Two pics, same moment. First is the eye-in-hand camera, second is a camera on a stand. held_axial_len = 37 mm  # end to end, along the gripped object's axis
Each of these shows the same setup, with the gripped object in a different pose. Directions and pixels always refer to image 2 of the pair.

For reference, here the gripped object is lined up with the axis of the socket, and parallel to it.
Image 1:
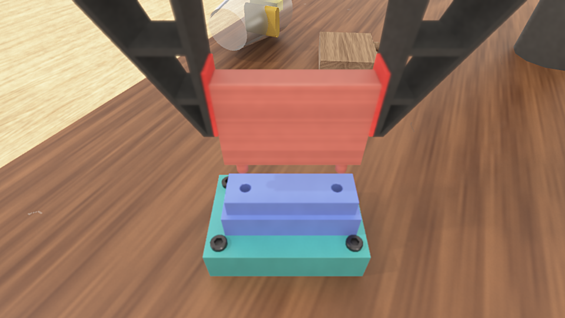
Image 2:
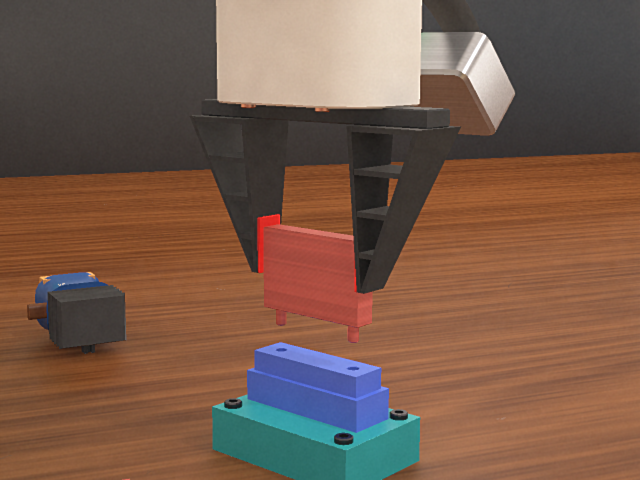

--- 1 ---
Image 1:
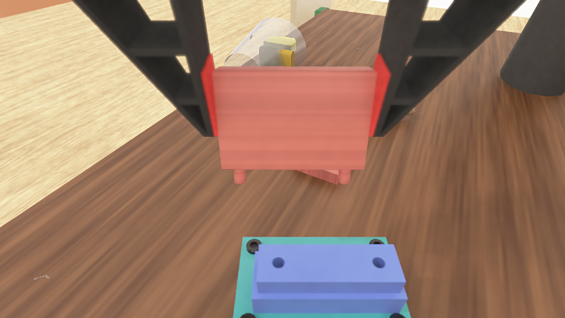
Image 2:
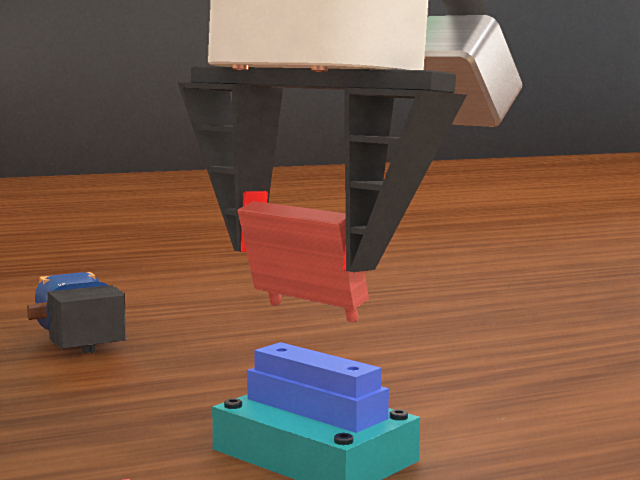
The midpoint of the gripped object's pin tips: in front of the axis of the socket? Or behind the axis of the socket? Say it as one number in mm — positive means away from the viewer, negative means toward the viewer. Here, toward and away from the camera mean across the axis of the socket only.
-20.4
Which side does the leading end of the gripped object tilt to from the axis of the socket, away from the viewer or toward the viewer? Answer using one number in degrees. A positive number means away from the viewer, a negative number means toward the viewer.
+12
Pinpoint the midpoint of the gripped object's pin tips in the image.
[313, 312]

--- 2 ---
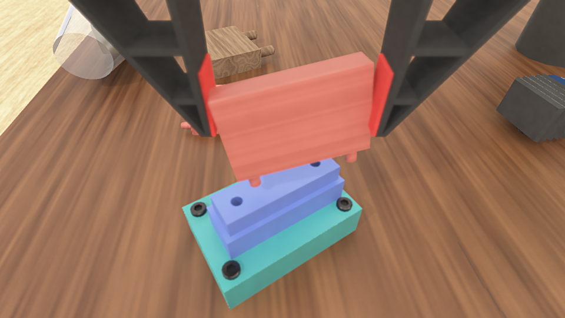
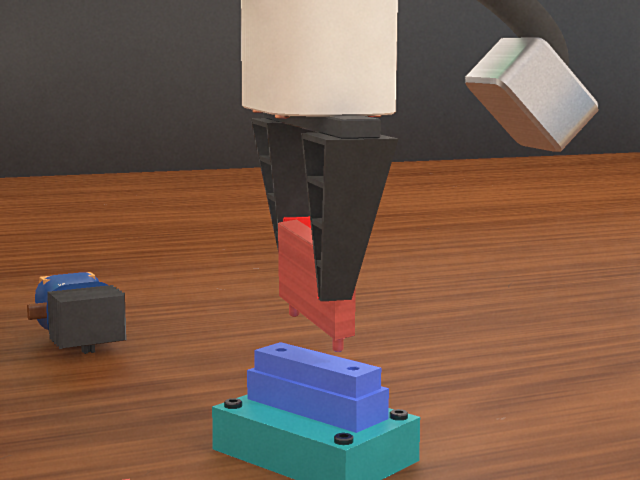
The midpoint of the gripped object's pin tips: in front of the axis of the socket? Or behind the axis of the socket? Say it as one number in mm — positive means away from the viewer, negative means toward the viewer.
+9.3
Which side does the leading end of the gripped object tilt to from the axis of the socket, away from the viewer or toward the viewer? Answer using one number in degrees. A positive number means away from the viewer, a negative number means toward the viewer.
+9
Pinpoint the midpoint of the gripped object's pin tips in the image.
[315, 332]

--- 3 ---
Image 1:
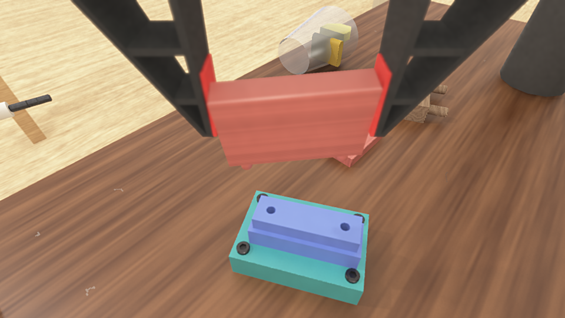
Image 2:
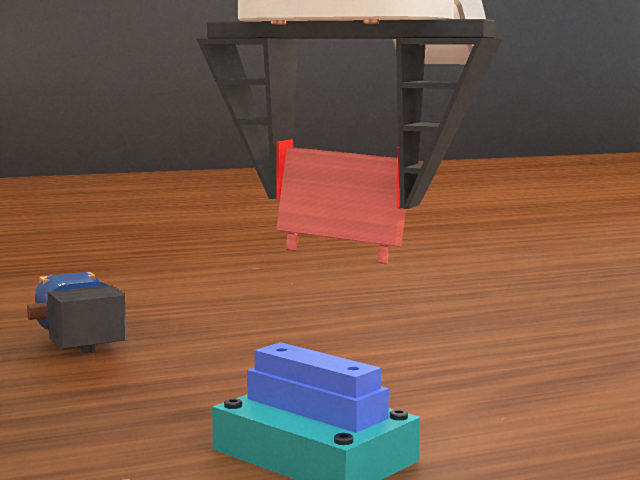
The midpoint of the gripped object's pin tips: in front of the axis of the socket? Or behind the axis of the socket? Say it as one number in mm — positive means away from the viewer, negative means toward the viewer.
-1.9
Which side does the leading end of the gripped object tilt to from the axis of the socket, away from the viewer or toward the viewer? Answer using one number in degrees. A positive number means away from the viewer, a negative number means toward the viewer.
-9
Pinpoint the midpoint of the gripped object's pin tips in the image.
[335, 257]

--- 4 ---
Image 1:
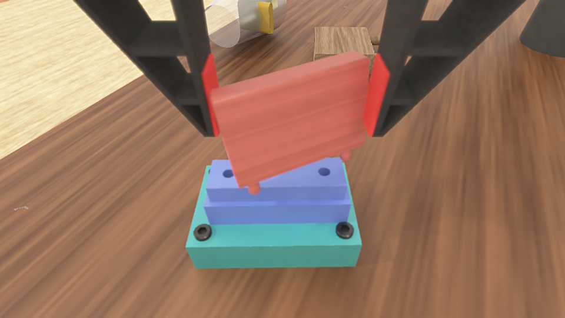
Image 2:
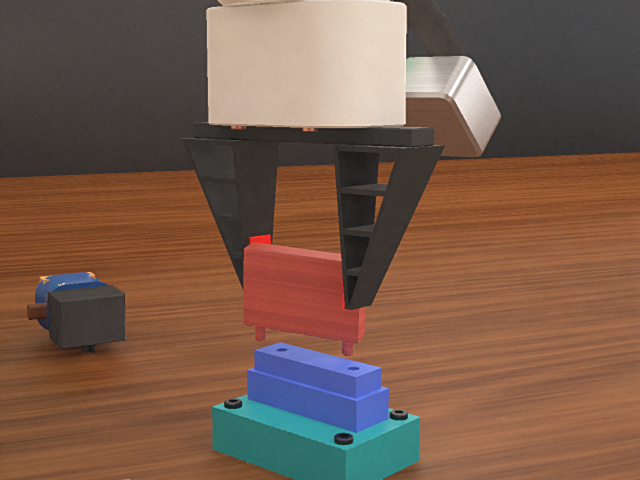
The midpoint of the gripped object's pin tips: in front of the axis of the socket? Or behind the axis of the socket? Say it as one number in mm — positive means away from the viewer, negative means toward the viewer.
+8.3
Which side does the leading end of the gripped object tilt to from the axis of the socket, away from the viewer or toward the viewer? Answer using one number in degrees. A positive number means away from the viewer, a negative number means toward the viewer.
+7
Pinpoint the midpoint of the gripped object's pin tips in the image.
[303, 347]

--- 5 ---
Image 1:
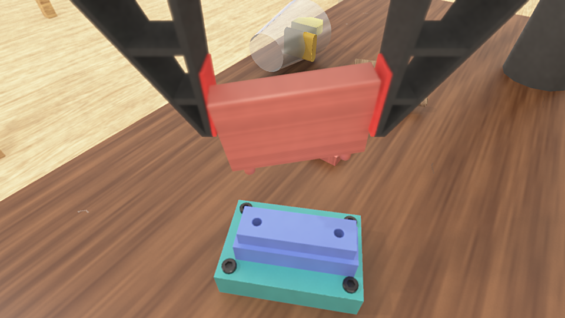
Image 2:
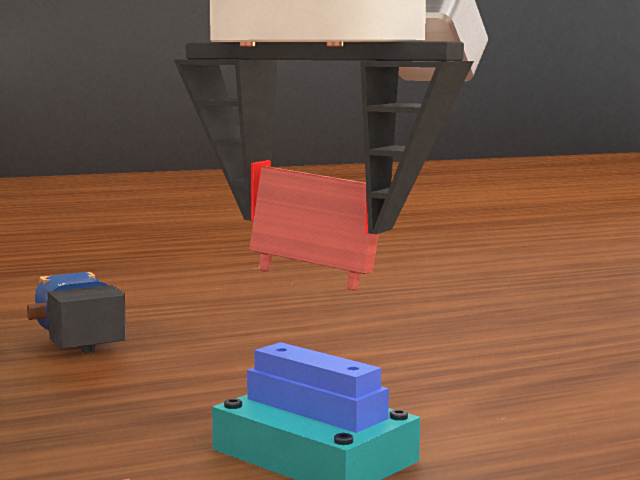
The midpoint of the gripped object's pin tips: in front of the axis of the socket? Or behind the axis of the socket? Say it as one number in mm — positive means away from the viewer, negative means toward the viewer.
-6.6
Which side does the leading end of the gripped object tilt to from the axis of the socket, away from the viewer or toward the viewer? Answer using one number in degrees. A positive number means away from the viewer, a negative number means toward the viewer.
-5
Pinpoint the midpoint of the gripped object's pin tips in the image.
[307, 280]
